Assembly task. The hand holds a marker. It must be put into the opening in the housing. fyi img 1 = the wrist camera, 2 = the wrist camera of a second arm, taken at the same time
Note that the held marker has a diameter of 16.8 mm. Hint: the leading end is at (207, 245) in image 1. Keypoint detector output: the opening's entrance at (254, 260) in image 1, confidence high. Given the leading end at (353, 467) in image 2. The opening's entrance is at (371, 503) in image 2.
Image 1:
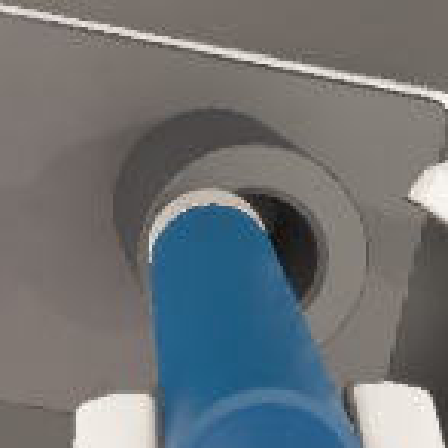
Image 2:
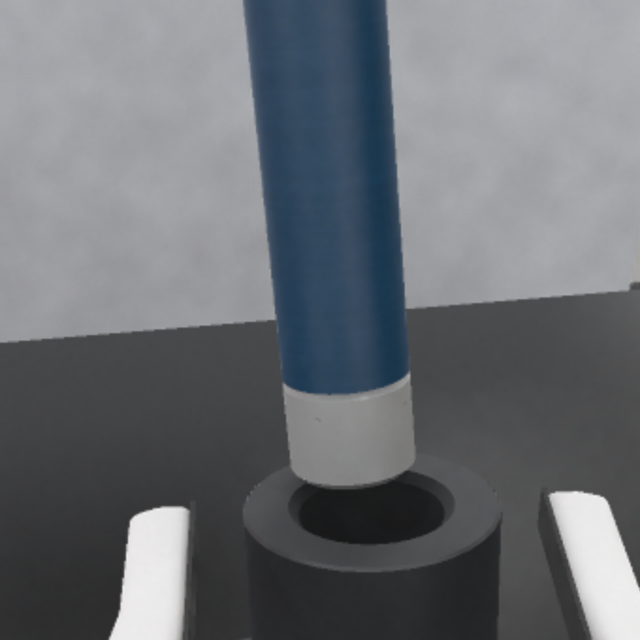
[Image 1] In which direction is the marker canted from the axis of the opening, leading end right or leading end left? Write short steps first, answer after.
Leading end at (207, 245)
50 mm back along its center line: (227, 326)
If it were straight, that would be at (262, 323)
The difference has a component of 34.0 px left
At about 8.58 px/mm, that's 34.0 / 8.58 = 4.0 mm
Its tail end leans asin(4.0 / 50) = 5° that way, so its leading end points right
So: Right
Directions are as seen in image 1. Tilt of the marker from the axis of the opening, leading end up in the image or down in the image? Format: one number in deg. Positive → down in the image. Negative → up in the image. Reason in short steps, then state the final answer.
Leading end at (207, 245)
50 mm back along its center line: (227, 326)
If it were straight, that would be at (262, 323)
The difference has a component of 2.6 px down in the image
At about 8.39 px/mm, that's 2.6 / 8.39 = 0.3 mm
Its tail end leans asin(0.3 / 50) = 0° that way
So: 0
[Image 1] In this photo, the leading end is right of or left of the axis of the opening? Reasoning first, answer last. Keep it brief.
Leading end at (207, 245), opening at (254, 260)
Gap along the axis ≈ 1.9 mm
Pushed straight in, it lands at (206, 243)
Its miss has a component of 48.5 px left
Scale that way ≈ 6.85 px/mm
Offset = 48.5 / 6.85 = 7.1 mm
So: Left
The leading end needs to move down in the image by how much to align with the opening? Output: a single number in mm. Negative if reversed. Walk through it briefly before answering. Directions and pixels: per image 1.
Leading end at (207, 245), opening at (254, 260)
Gap along the axis ≈ 1.9 mm
Pushed straight in, it lands at (206, 243)
Its miss has a component of 17.7 px up in the image
Scale that way ≈ 6.77 px/mm
Offset = 17.7 / 6.77 = 2.6 mm
So: 2.6
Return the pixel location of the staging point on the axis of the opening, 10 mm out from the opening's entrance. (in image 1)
(265, 273)
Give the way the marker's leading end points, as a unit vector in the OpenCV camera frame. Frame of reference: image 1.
[-0.02, -0.26, 0.97]
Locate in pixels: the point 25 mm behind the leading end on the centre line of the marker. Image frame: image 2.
(338, 287)
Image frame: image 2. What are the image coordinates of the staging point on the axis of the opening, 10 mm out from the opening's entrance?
(369, 434)
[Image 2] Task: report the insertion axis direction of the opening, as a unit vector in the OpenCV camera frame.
[0.04, 0.89, 0.45]
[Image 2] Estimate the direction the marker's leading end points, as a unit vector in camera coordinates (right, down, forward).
[0.09, 0.91, 0.40]
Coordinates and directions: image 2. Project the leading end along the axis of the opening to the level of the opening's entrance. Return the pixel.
(353, 479)
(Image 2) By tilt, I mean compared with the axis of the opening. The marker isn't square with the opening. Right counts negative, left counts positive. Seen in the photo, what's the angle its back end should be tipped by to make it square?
-3°
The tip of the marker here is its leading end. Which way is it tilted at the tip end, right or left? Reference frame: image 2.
right
